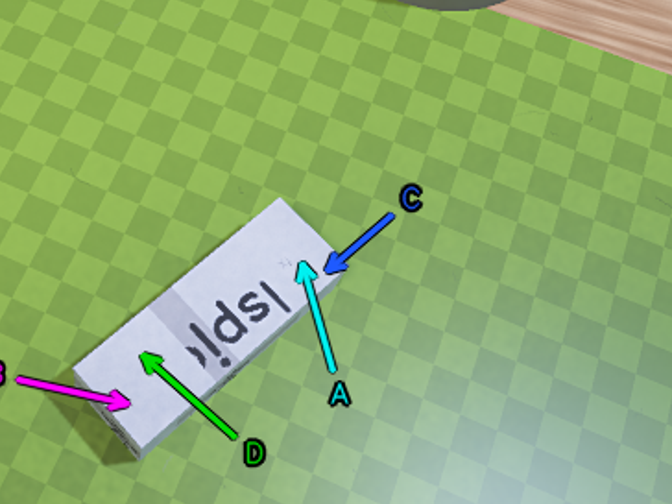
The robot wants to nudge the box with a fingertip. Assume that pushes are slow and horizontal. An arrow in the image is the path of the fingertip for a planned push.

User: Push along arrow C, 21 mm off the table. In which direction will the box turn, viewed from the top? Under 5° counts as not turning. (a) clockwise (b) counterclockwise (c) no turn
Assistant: c
